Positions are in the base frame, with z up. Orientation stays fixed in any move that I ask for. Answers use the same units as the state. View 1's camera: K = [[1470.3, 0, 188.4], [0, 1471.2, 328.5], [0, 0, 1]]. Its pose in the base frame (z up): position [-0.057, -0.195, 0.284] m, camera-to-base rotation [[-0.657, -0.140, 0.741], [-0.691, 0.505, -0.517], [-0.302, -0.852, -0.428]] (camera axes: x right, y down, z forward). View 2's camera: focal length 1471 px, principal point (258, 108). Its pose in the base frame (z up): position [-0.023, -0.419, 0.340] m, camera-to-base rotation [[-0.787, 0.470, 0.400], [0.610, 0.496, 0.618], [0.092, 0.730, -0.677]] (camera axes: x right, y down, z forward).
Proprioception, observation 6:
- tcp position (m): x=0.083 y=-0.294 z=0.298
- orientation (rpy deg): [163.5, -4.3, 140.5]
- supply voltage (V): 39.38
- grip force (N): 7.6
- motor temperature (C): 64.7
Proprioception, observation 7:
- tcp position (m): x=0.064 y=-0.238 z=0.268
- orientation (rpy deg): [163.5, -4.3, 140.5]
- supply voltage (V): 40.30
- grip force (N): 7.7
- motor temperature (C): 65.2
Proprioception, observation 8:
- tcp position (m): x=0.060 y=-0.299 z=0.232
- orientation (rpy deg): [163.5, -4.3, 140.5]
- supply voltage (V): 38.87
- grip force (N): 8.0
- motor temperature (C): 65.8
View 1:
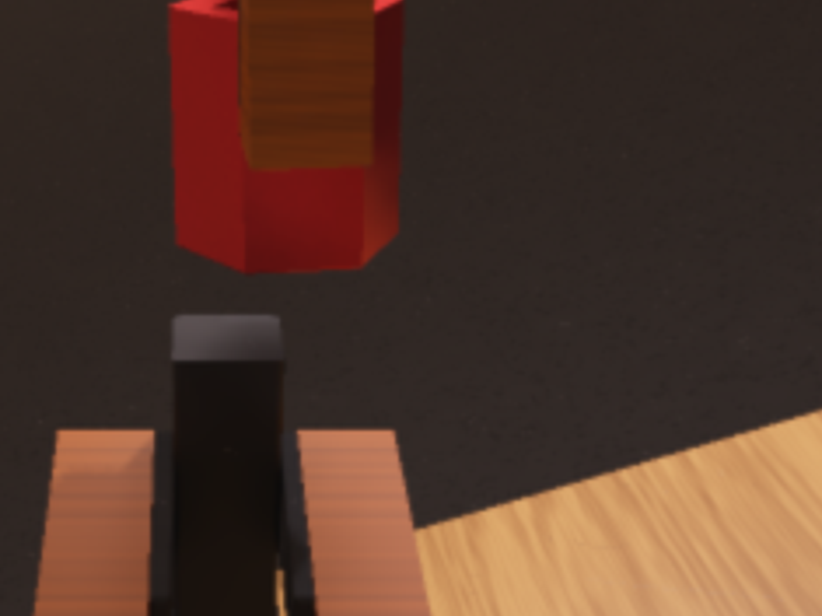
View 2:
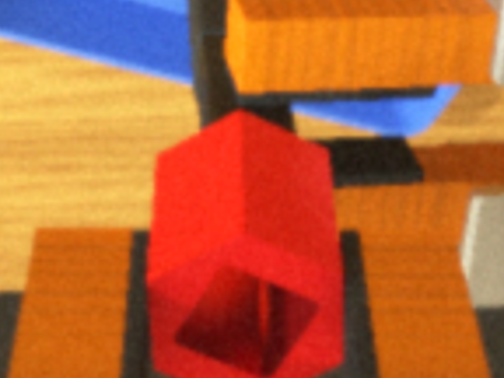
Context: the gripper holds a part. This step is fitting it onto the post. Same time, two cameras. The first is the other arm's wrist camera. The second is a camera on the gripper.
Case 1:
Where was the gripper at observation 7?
x=0.064 y=-0.238 z=0.268
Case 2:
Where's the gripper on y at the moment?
-0.299
